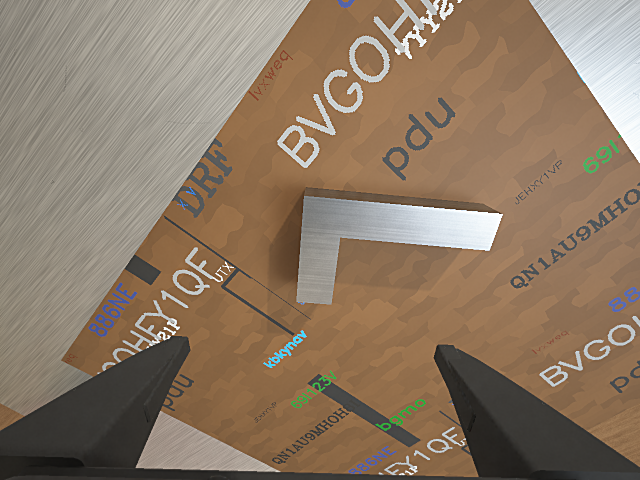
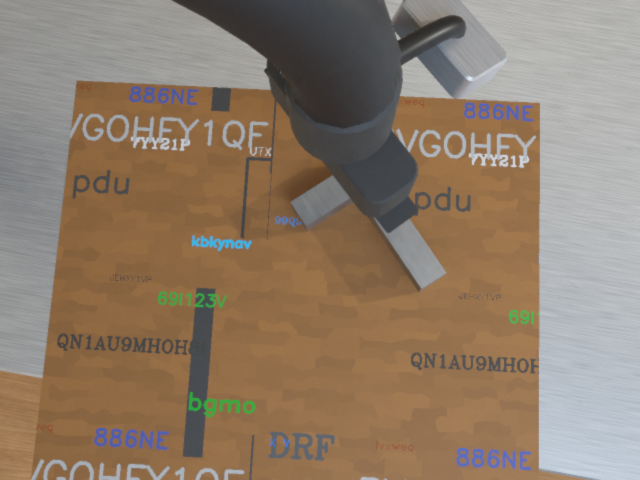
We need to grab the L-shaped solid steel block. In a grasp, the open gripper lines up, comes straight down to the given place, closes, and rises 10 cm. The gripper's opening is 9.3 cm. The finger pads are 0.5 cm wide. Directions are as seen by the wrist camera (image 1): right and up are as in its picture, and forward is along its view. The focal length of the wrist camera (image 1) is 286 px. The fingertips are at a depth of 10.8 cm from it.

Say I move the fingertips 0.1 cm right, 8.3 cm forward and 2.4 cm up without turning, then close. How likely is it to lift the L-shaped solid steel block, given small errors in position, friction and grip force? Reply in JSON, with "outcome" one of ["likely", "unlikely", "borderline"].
{"outcome": "borderline"}

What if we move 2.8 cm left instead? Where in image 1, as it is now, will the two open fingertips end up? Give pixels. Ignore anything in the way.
(115, 343) and (360, 351)

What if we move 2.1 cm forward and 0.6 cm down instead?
(210, 341) and (416, 347)

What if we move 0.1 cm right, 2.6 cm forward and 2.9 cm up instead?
(217, 262) and (414, 269)

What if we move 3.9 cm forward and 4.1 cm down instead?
(224, 396) and (404, 401)
